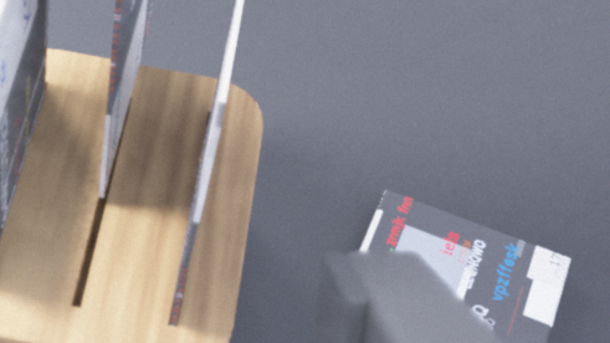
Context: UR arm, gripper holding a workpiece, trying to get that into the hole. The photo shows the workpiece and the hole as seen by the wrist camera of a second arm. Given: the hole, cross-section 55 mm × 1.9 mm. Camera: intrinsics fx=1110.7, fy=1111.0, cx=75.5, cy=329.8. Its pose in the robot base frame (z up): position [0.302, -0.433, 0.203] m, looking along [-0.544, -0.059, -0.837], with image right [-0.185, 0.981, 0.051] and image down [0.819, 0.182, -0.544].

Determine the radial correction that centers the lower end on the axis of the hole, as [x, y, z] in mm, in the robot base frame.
[24.5, -0.5, 0.0]
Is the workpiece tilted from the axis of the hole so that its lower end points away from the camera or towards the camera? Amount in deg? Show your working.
If it were straight, the workpiece would be seen about 45° from end-on
It's seen about 47° from end-on
Its top leans 47 - 45 = 2° away from the camera, so its lower end points towards the camera
Final answer: Towards, 2°
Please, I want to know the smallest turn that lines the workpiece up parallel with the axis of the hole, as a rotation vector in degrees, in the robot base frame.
[-1, 2, 0]
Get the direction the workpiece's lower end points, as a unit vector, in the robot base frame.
[0.03, 0.02, -1.00]
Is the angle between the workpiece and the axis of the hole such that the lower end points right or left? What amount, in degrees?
Right, 1°
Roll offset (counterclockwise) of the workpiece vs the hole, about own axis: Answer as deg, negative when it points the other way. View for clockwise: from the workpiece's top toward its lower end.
-1
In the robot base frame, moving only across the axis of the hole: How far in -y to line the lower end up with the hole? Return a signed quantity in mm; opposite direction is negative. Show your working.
Move right ≈ -2.4 mm, along [-0.08, 1.00, 0.00]
Move away from the camera ≈ -24.4 mm, along [-1.00, -0.08, 0.00]
y: -2.4 × 1.0 + -24.4 × -0.08 = -0.4 mm
Final answer: 0.4
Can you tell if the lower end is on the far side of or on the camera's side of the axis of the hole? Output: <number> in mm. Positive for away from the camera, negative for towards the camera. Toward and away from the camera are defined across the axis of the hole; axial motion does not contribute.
24.4
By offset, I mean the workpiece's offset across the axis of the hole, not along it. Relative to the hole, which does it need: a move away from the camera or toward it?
toward
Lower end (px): [126, 103]
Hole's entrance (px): [103, 194]
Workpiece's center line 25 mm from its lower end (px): [136, 5]
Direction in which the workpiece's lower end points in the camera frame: [-0.04, 0.57, 0.82]
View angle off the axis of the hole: 40°
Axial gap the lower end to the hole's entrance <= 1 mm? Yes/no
Yes
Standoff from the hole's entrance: 1.0 mm
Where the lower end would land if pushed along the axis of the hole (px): [126, 106]
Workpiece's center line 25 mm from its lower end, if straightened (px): [138, 8]
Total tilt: 2°
